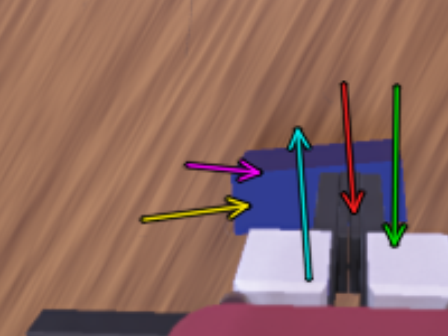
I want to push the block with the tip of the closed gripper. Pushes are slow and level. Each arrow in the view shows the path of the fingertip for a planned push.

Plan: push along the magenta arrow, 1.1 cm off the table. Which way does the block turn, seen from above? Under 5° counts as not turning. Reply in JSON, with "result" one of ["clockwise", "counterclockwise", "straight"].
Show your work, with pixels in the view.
The push goes from (187, 165) to (258, 172).
In the view, it goes mostly right.
The center of mass is at (321, 183).
The push's line passes through the center of mass.
Pushing right, through the center of mass, slides it with almost no turn.
Answer: {"result": "straight"}
